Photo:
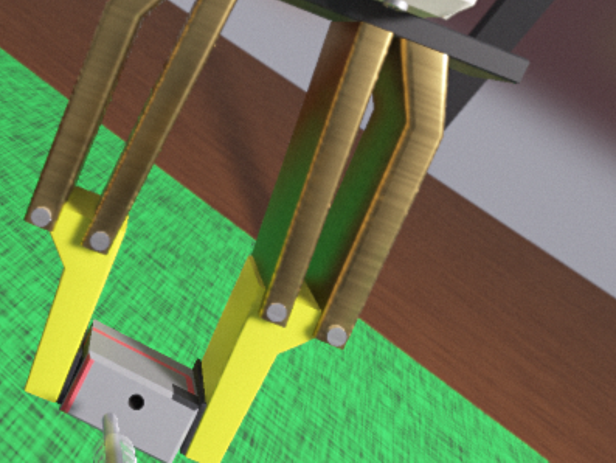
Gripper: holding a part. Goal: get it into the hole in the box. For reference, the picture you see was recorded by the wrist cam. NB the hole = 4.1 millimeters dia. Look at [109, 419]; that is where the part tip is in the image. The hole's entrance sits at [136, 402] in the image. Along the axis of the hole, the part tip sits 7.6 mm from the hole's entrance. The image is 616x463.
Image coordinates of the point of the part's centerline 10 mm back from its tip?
[112, 445]
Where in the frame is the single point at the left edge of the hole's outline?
[128, 401]
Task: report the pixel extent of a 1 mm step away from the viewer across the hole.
4.1
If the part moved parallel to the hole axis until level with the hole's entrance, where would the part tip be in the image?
[110, 403]
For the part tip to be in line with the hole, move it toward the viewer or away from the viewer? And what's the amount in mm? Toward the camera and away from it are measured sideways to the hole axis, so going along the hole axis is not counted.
0 mm
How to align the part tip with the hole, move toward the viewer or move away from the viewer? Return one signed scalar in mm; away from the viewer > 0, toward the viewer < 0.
0
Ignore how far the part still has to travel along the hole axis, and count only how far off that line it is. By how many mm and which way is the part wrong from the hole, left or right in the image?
6 mm left
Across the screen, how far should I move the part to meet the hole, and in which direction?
6 mm to the right
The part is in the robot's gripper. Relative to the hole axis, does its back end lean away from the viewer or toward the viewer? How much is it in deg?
Away, 0.2 degrees
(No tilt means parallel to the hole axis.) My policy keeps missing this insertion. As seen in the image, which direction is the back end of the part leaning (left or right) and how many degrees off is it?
Right, 6.0 degrees
